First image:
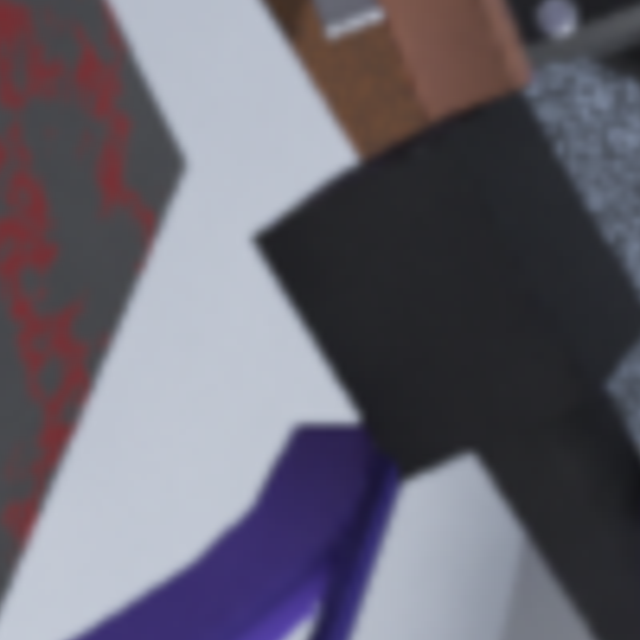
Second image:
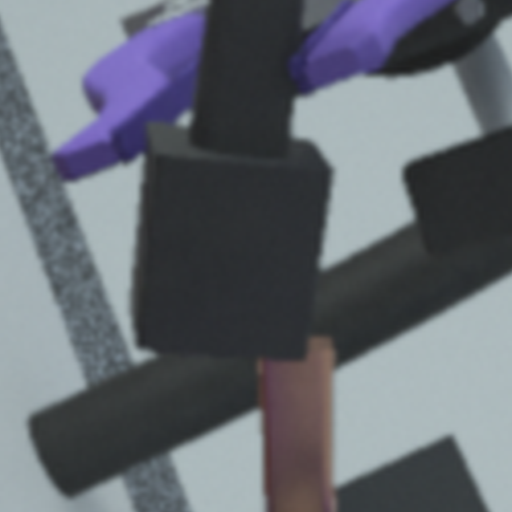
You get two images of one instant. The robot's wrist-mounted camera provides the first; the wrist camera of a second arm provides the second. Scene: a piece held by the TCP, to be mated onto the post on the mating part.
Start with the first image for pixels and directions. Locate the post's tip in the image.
(479, 98)
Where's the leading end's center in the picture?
(383, 156)
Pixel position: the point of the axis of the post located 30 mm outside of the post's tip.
(625, 468)
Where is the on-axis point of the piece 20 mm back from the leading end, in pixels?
(518, 382)
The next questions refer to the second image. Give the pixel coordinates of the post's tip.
(295, 343)
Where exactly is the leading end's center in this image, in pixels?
(215, 333)
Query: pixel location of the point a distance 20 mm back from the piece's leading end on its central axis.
(236, 160)
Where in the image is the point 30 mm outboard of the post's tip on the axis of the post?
(289, 79)
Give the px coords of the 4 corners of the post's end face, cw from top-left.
(260, 336), (333, 336), (331, 350), (257, 350)
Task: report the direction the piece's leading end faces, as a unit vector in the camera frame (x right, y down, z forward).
[-0.16, 0.92, 0.35]
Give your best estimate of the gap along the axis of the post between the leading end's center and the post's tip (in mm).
1.8 mm
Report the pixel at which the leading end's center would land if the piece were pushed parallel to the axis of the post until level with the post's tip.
(216, 348)
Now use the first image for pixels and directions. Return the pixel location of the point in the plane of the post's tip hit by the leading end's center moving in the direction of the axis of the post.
(374, 134)
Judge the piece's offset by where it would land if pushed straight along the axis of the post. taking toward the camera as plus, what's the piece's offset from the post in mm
-3.9 mm
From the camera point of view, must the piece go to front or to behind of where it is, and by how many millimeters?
To front, 3.9 mm
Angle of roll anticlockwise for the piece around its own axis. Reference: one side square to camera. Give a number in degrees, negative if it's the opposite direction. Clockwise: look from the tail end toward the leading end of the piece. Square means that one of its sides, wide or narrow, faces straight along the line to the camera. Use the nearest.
30
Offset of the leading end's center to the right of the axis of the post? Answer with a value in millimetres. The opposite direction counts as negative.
-8.1
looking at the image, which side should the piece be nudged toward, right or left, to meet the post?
right
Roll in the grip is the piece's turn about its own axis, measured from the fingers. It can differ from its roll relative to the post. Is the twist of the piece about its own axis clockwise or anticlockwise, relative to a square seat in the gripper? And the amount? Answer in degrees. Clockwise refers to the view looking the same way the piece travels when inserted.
anticlockwise, 19°
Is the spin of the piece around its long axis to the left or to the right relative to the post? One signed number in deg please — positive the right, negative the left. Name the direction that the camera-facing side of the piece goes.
-13
